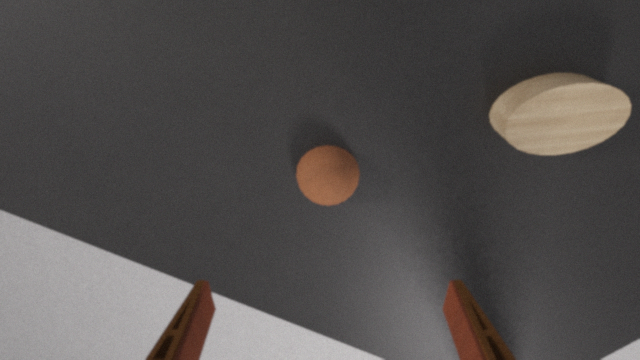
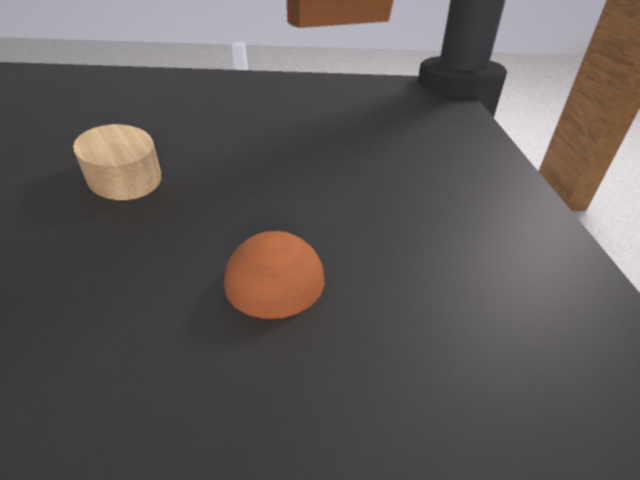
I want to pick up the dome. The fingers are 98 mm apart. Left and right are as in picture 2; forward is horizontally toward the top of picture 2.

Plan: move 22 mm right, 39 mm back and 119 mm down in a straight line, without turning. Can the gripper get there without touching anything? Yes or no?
No
